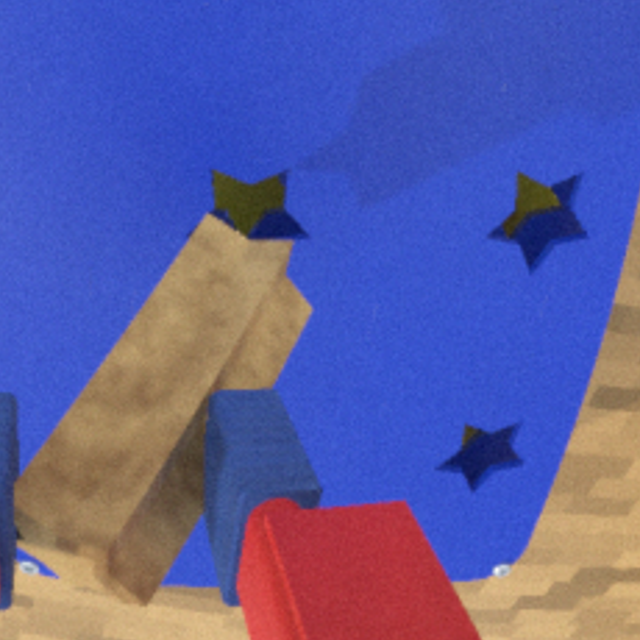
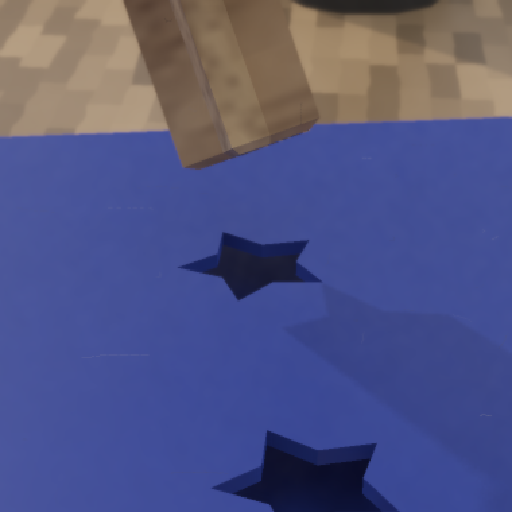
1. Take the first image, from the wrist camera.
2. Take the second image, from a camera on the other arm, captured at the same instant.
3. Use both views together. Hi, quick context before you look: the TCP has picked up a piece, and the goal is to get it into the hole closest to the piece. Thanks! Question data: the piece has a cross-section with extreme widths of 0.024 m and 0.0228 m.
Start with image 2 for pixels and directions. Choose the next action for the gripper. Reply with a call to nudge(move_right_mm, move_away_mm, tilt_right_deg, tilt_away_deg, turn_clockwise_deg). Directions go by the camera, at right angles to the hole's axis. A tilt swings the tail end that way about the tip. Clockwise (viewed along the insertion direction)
nudge(-0.8, -0.8, 20, -24, -4)
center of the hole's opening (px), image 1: (249, 218)
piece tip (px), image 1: (250, 265)
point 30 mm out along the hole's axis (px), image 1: (257, 300)
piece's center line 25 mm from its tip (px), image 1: (182, 377)
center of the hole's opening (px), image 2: (254, 263)
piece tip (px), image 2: (260, 148)
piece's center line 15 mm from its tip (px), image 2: (228, 56)
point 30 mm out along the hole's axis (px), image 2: (255, 90)
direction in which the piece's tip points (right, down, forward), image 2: [0.34, 0.93, 0.13]
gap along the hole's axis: 20.2 mm
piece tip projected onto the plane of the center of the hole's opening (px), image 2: (259, 261)
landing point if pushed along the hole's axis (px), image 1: (246, 214)
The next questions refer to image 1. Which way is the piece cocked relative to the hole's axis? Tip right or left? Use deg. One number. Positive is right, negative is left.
27
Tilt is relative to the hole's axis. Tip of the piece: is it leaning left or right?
Right.
